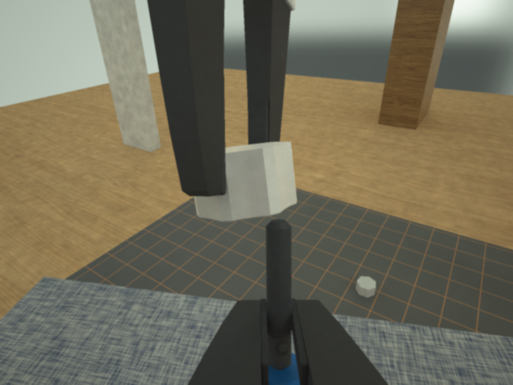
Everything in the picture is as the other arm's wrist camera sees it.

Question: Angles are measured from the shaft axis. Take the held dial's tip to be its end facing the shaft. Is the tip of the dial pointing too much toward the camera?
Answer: No

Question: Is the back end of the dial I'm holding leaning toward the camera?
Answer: Yes.

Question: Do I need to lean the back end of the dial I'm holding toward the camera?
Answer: No.

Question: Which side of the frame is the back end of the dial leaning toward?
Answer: Left

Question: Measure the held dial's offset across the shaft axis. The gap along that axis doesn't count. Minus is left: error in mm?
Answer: -8 mm

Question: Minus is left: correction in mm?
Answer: 8 mm

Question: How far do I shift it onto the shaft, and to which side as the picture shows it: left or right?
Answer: 8 mm to the right
